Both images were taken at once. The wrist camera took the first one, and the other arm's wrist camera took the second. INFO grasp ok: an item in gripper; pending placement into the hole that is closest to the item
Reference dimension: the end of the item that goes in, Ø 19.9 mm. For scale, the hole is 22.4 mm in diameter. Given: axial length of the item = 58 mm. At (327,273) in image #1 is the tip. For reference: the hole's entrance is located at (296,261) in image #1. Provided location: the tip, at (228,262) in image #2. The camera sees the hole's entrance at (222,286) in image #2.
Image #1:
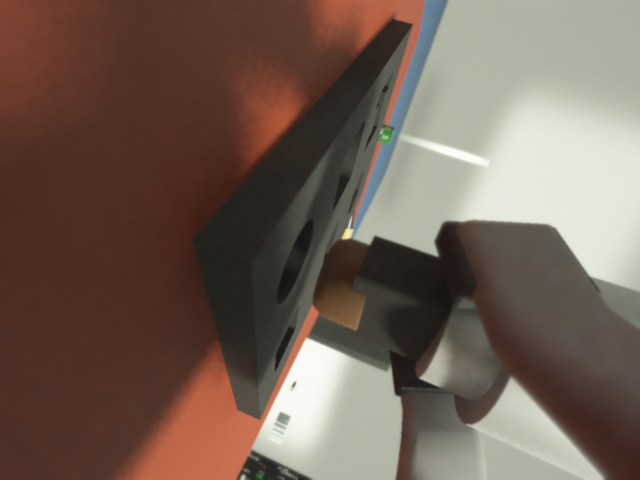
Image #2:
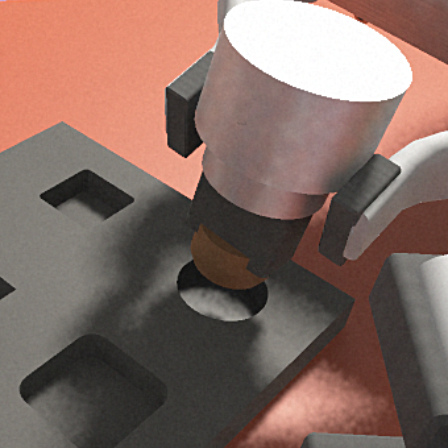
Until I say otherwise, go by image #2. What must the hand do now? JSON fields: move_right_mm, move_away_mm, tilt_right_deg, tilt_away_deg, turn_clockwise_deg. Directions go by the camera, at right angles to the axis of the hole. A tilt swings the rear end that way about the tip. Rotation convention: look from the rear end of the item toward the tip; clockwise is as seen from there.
{"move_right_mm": -0.1, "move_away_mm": 0.0, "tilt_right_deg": -7, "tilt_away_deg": -1, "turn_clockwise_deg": 0}
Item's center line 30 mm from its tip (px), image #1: (452,321)
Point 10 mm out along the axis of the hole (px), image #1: (334,276)
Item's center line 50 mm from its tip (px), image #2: (302,83)
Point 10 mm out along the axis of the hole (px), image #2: (229,256)
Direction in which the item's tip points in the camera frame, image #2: [-0.19, 0.73, 0.65]
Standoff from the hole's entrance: 8.2 mm
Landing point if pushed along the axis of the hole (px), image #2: (222,287)
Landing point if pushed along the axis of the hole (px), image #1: (296,261)
